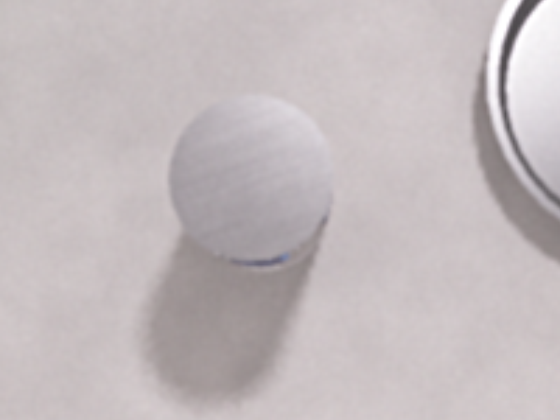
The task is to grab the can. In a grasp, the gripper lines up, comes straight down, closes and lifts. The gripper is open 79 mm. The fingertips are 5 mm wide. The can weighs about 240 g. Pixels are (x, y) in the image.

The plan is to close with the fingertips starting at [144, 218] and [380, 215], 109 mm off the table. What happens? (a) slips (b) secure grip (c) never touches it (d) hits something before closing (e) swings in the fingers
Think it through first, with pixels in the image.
Way in: clear.
The fingers overlap it by 25 mm from their tips.
Width at the pads: 49 mm
Once gripped, the pads press on it about 15° from head-on.
Weight: about 240 g
Center of mass: [259, 192], 11 mm horizontally from the middle of where it's gripped
The pads can hold that.
Answer: b
